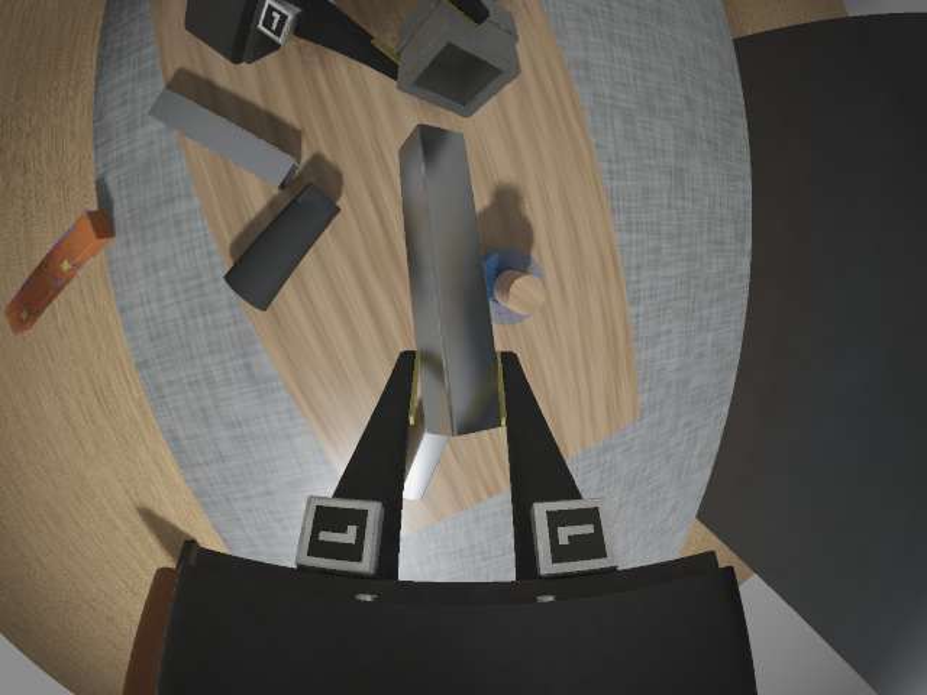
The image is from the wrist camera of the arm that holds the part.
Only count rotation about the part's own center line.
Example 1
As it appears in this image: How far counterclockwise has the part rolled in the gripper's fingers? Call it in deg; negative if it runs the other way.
-31
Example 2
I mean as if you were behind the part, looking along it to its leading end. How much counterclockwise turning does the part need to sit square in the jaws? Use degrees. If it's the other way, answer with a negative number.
31
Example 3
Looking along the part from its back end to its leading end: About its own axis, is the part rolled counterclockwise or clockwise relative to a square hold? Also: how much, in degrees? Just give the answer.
31 degrees clockwise
